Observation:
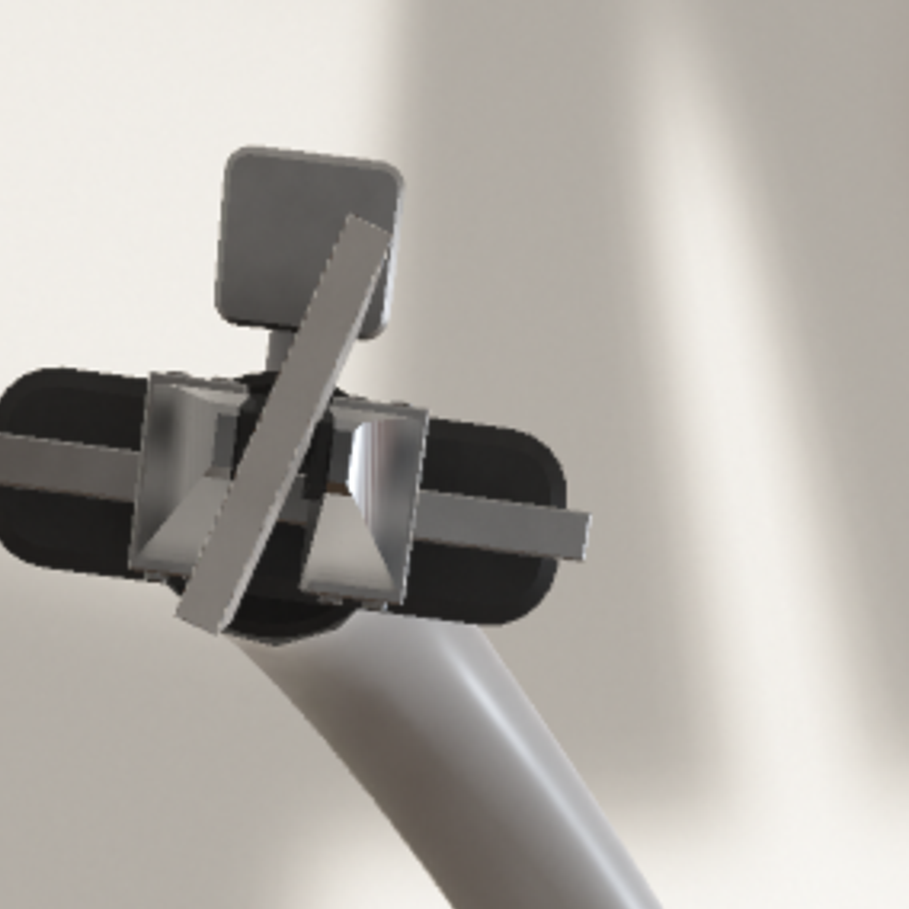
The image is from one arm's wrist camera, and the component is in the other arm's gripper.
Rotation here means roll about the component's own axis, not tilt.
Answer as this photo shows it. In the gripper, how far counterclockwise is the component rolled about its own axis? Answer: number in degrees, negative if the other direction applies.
-17
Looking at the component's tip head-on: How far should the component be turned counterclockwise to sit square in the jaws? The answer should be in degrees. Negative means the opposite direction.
17
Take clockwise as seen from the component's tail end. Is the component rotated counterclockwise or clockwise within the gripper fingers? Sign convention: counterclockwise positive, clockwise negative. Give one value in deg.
17
